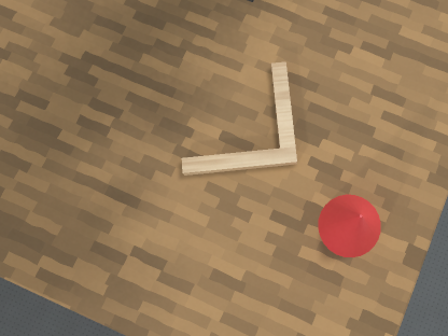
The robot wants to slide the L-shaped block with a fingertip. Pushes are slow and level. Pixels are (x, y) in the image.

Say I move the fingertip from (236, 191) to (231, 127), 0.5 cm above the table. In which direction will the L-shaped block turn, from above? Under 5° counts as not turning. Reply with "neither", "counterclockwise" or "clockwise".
clockwise
